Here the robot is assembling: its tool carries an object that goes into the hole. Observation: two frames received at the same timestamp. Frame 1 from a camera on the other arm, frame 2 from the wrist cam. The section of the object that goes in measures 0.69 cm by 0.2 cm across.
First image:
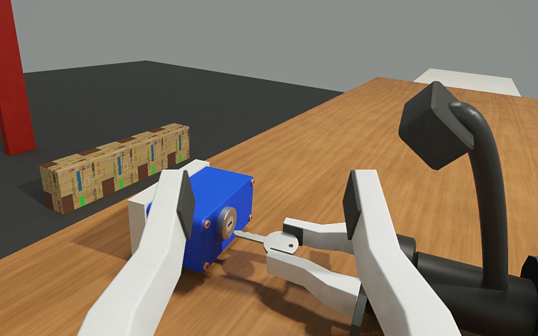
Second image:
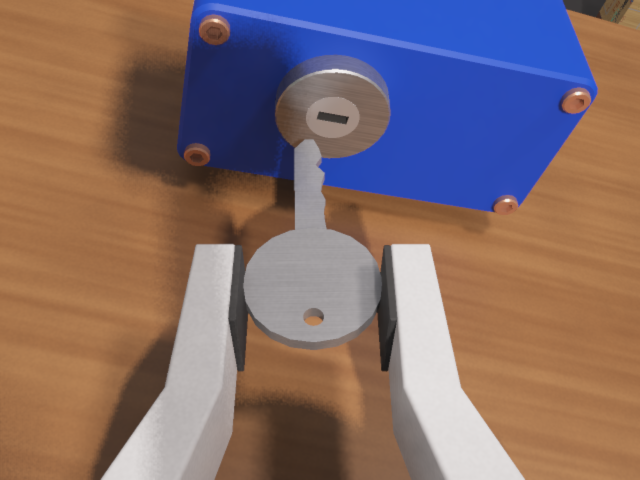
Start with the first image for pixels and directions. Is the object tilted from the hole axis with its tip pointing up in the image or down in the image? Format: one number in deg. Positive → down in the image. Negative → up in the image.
0.7
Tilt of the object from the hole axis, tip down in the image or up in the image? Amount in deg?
Down, 0.7 deg
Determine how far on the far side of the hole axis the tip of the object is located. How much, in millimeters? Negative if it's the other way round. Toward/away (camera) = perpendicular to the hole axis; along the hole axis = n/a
-2.3
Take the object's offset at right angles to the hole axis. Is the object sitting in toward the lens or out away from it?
in
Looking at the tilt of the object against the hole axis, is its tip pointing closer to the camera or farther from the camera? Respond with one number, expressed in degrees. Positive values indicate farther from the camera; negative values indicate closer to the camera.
-1.1
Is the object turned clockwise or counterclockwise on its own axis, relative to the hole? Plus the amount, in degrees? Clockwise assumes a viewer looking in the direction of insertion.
Counterclockwise, 13.1 deg
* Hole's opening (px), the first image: [229, 223]
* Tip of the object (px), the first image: [233, 232]
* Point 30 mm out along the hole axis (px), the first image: [262, 232]
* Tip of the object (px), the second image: [309, 142]
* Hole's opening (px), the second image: [332, 117]
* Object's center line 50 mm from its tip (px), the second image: [313, 324]
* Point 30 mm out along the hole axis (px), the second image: [335, 212]
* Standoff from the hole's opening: 6.4 mm
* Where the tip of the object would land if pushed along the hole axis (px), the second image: [309, 124]
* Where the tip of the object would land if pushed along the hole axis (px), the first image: [227, 230]
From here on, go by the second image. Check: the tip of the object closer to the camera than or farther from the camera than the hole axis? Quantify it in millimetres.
Farther, 2.0 mm
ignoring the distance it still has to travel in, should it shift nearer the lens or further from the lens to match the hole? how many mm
nearer the lens, 2.0 mm
